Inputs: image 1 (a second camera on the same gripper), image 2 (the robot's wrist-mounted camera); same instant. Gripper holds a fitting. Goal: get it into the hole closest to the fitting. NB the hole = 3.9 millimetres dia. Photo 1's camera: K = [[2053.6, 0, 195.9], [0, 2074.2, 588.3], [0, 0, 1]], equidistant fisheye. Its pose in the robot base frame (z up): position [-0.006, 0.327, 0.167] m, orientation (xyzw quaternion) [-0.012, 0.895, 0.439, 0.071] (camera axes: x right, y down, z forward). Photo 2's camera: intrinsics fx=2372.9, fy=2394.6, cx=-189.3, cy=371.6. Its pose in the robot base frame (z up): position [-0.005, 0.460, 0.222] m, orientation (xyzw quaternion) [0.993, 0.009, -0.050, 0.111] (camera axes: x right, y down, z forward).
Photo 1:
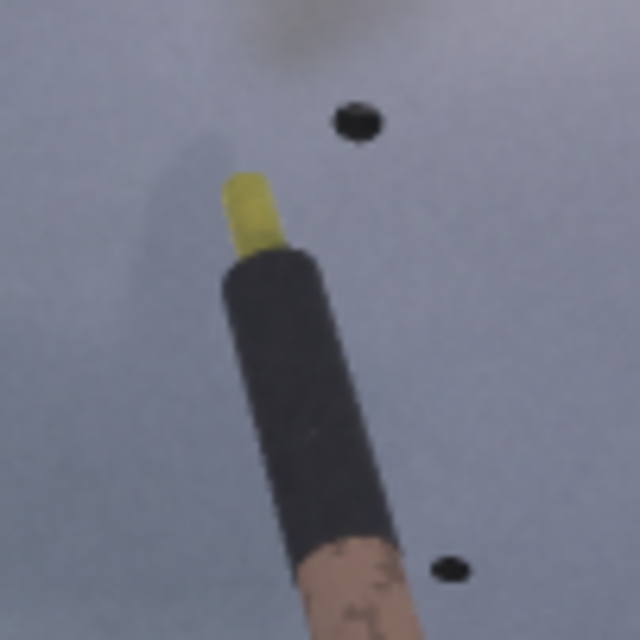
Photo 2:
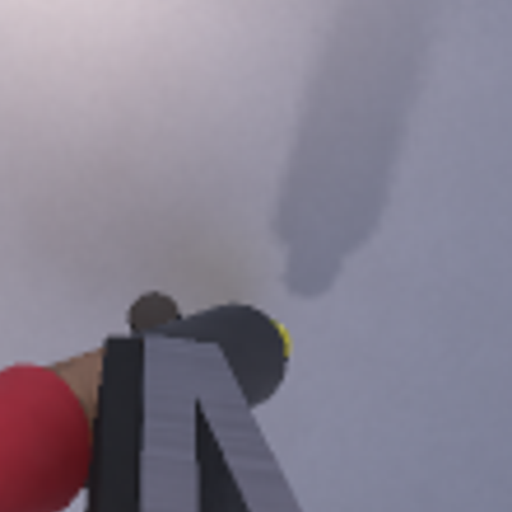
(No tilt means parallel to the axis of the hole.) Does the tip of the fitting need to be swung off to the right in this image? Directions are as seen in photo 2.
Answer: No.

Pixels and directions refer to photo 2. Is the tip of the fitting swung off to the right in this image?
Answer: Yes.

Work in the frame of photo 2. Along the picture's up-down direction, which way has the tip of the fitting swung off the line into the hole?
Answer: Downward

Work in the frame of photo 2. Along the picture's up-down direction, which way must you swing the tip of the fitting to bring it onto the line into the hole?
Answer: Upward

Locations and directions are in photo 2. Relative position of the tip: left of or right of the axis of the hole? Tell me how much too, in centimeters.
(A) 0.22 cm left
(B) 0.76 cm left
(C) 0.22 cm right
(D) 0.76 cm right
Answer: D

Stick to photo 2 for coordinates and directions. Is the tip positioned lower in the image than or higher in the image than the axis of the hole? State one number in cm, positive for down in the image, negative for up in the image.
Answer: 0.01
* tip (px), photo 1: (244, 188)
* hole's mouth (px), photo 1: (358, 122)
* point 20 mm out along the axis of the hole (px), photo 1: (334, 309)
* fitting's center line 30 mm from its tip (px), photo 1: (336, 526)
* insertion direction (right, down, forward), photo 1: [0.14, -0.79, 0.60]
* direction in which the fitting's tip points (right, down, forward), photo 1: [-0.18, -0.83, 0.53]
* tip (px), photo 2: (266, 344)
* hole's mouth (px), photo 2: (154, 317)
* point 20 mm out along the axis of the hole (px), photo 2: (165, 377)
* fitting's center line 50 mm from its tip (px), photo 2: (43, 436)
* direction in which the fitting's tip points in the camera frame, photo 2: [0.41, -0.11, 0.91]
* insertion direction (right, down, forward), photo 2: [0.10, -0.22, 0.97]
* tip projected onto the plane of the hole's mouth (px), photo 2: (257, 320)
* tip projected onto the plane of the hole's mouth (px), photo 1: (257, 116)
